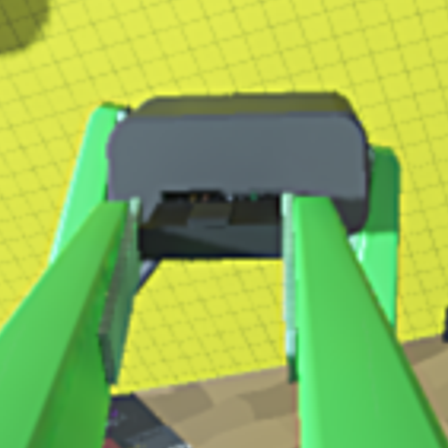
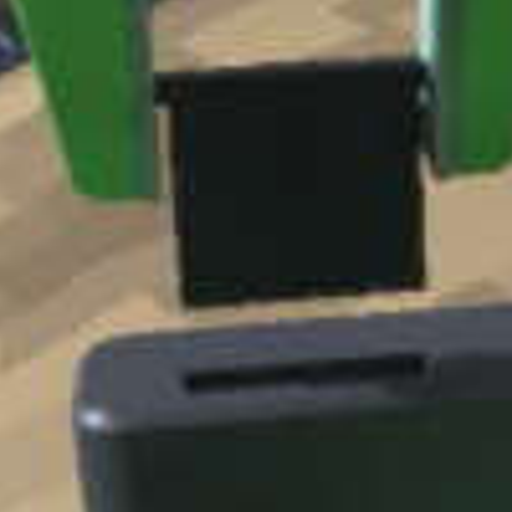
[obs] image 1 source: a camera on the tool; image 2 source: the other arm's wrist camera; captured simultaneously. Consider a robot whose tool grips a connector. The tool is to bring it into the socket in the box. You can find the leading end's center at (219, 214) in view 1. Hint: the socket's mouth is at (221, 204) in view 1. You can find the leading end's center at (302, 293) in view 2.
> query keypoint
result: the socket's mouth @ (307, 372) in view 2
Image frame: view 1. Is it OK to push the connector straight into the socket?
Yes. It's lined up and straight, so guide it straight in.
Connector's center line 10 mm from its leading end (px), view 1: (214, 230)
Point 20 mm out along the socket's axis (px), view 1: (212, 236)
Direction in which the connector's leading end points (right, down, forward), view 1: [-0.03, -0.11, 0.99]
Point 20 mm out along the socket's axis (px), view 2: (293, 123)
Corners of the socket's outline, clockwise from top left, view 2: (182, 372), (424, 351), (435, 372), (183, 394)
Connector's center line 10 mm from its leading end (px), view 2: (295, 168)
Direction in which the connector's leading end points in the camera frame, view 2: [0.02, 0.94, 0.33]
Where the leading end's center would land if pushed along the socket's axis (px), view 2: (307, 372)
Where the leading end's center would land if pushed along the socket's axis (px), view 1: (221, 204)
